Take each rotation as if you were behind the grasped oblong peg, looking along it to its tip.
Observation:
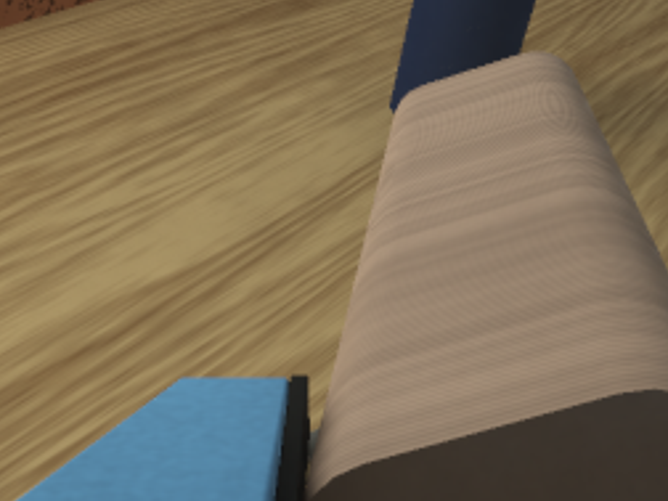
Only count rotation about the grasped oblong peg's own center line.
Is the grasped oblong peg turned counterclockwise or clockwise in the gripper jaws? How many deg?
Counterclockwise, 19 deg
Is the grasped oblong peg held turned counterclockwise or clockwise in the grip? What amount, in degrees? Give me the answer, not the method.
Counterclockwise, 19 deg
